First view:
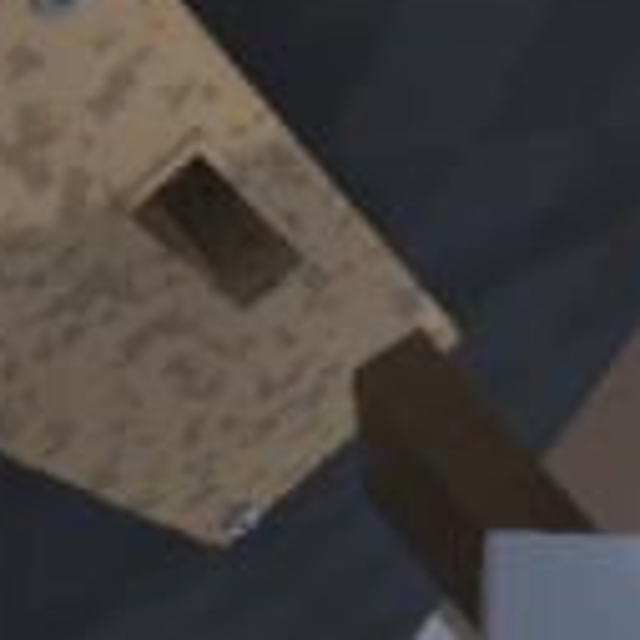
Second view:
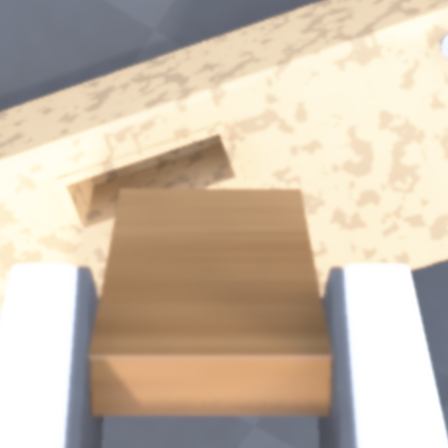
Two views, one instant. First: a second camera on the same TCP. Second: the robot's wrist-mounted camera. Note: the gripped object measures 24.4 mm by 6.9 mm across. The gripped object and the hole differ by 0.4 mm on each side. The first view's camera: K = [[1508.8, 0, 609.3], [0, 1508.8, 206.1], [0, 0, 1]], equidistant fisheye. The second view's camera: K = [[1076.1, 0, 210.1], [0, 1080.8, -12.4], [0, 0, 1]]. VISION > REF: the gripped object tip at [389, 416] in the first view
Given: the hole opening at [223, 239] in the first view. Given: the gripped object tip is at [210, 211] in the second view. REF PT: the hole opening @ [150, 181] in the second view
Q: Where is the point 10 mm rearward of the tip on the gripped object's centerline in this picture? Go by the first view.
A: [459, 500]
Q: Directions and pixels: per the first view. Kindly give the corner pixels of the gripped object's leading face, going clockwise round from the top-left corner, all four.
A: [350, 370], [419, 325], [421, 454], [362, 494]
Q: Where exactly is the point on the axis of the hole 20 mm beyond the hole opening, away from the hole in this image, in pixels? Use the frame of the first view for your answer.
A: [357, 406]
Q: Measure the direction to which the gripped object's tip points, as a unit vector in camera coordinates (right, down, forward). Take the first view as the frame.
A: [-0.65, -0.66, 0.38]
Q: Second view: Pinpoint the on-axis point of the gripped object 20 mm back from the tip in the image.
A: [210, 288]
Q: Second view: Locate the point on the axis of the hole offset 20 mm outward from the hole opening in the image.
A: [142, 244]
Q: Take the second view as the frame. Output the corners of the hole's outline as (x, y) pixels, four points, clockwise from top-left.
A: [64, 185], [219, 133], [236, 177], [83, 228]
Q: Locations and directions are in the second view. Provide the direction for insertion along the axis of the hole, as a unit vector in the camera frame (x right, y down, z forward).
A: [0.00, -0.25, 0.97]
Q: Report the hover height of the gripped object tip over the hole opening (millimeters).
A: 18
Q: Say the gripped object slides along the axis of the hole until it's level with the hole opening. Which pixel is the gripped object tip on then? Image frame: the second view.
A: [210, 156]
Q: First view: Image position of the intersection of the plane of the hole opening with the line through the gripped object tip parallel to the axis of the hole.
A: [271, 272]
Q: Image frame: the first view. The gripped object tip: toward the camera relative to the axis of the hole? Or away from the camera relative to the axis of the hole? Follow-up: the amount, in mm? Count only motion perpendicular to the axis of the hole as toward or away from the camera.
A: 10 mm away
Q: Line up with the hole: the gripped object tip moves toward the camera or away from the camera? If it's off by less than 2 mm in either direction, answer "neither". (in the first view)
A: Toward
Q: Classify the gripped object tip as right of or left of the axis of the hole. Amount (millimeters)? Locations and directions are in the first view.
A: 2 mm right
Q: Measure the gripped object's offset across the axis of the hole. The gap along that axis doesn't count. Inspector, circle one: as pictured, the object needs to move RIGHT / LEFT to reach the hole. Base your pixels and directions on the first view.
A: Left
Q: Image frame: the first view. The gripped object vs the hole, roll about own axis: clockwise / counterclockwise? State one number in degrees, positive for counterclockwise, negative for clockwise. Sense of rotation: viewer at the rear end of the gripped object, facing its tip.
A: -20
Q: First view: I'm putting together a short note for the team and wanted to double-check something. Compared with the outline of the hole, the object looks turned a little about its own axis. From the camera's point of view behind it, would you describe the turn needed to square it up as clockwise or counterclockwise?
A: Counterclockwise
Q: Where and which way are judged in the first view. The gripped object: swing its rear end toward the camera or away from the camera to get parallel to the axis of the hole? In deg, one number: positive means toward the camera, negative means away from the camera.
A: 0
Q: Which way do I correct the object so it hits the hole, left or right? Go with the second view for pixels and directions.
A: left
